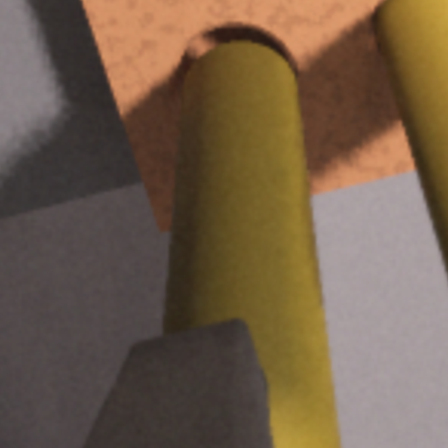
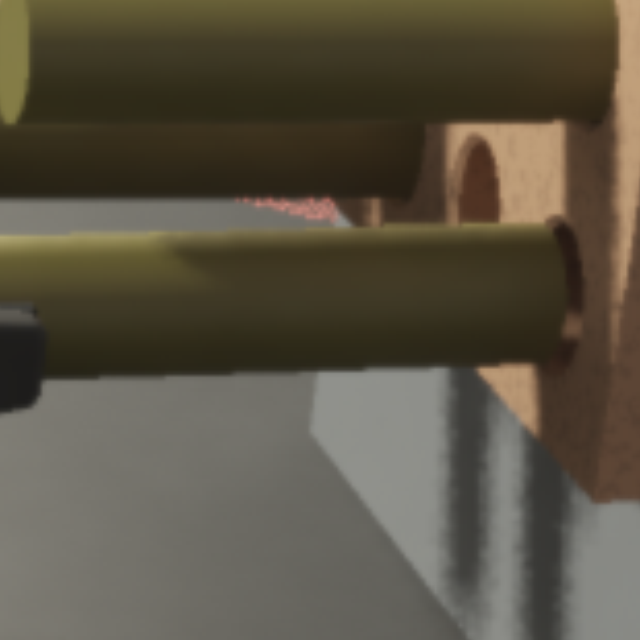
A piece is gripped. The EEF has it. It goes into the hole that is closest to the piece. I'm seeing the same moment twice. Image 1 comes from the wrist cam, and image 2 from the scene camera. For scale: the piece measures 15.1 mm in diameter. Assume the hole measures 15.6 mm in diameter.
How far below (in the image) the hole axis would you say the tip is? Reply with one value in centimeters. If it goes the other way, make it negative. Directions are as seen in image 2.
-0.03
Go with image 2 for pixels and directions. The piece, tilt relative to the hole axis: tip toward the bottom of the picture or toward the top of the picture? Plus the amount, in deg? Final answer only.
1 deg up
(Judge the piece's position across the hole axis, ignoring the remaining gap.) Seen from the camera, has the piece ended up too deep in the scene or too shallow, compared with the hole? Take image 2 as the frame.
Too shallow
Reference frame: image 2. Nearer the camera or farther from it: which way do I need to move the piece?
Farther from it.
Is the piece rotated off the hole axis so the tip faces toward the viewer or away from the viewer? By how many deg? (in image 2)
3 deg away
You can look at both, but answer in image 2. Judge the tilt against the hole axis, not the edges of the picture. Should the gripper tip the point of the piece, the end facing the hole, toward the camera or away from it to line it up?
Toward the camera
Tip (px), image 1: [240, 94]
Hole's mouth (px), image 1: [234, 83]
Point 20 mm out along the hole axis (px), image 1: [233, 163]
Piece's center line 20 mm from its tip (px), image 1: [241, 185]
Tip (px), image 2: [538, 293]
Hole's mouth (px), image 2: [554, 296]
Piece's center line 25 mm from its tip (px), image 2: [312, 300]
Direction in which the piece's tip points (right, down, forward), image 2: [0.99, -0.04, 0.16]
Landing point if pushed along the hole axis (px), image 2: [557, 293]
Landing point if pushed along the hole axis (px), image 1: [240, 86]
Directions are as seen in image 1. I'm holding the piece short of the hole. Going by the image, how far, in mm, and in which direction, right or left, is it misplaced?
0.8 mm, right
